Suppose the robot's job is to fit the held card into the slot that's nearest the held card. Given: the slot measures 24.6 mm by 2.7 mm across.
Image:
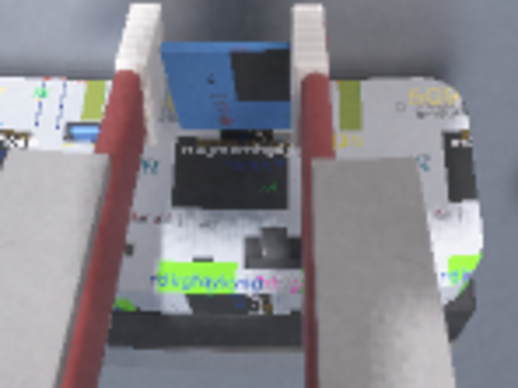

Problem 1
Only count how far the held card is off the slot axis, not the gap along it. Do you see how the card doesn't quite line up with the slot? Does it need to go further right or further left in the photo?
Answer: It needs to go further right.

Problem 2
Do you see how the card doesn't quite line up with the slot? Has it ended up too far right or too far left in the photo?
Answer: It's ended up too far left.
